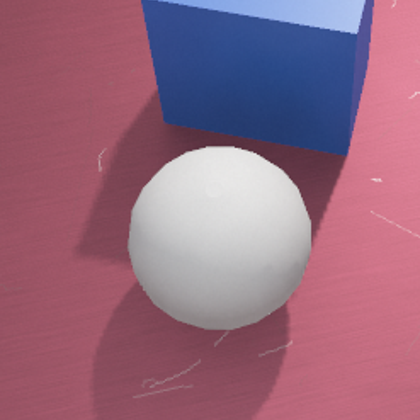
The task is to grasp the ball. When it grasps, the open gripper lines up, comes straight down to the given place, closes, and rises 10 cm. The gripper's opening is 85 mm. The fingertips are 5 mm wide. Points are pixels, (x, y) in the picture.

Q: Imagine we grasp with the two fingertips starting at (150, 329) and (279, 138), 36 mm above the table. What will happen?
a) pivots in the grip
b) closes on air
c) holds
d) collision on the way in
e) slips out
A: c
